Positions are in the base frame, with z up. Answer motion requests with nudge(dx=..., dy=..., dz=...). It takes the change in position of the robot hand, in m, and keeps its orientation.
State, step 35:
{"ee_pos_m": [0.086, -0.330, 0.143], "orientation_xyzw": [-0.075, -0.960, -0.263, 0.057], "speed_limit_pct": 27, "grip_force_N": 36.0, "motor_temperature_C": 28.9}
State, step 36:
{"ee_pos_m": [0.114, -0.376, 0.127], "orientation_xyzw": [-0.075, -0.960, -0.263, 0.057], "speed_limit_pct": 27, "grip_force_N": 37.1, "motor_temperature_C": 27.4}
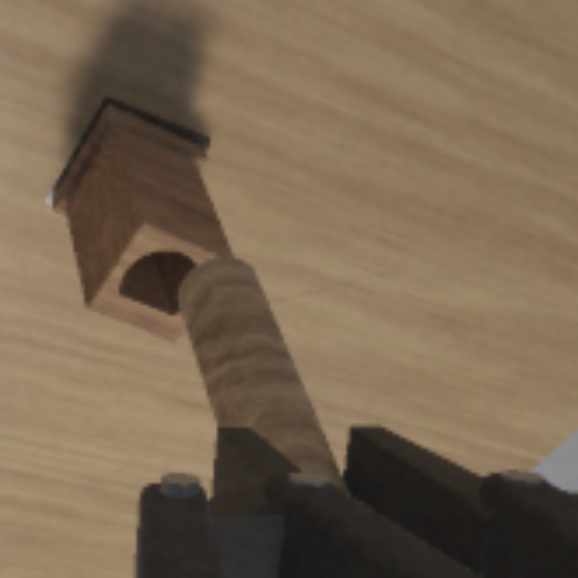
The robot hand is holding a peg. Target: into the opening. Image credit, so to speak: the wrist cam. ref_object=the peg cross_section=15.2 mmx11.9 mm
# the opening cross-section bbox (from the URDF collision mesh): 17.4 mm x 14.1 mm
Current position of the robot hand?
[0.114, -0.376, 0.127]
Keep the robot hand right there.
nudge(dx=0.000, dy=0.000, dz=0.000)
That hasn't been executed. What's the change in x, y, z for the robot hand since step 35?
[0.028, -0.046, -0.016]
